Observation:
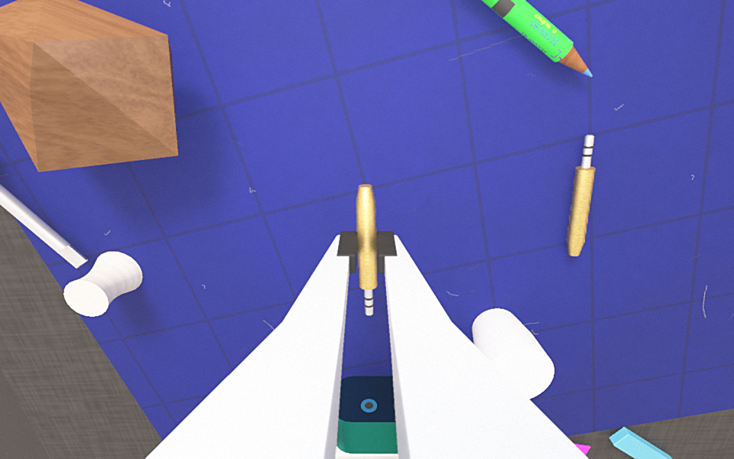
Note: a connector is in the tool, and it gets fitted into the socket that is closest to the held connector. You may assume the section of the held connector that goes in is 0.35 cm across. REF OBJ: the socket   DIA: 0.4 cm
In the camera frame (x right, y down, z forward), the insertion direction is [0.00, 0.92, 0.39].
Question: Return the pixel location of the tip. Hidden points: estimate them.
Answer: (369, 314)
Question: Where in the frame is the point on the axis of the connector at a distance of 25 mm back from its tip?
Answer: (367, 261)
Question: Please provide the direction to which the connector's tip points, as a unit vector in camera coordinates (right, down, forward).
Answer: [0.03, 0.93, 0.36]
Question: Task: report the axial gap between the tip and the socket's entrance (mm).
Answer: 50.3
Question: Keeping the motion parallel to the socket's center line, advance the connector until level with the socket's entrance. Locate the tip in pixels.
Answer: (368, 401)
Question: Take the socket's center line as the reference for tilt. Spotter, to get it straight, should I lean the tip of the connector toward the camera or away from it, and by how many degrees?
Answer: Away from the camera, 2°
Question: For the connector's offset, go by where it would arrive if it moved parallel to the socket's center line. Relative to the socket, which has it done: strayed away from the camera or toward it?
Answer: away
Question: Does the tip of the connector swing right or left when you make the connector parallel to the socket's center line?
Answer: Left
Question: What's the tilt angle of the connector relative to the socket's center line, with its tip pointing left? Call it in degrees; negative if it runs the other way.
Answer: -2
